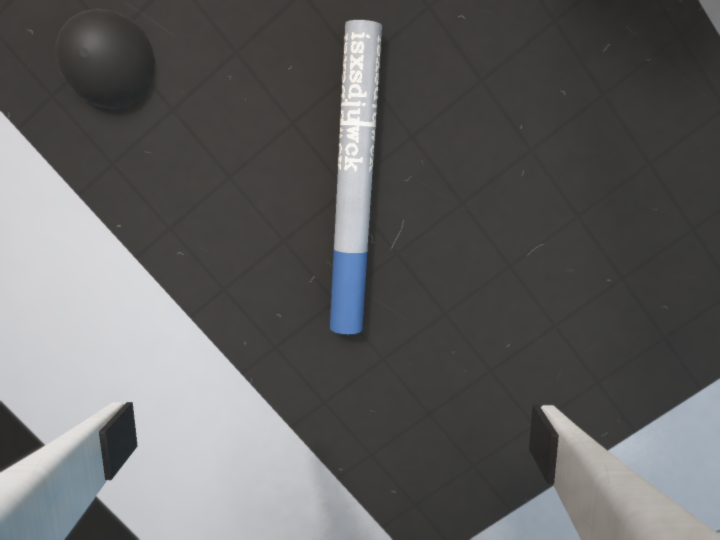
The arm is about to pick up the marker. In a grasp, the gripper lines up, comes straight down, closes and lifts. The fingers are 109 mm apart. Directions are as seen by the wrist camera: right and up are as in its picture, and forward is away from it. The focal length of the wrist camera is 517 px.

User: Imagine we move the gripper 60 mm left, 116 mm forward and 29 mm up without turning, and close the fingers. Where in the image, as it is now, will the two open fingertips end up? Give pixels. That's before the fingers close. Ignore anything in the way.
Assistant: [116, 297] and [332, 297]

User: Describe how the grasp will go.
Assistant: A finger hits the marker on the way in.
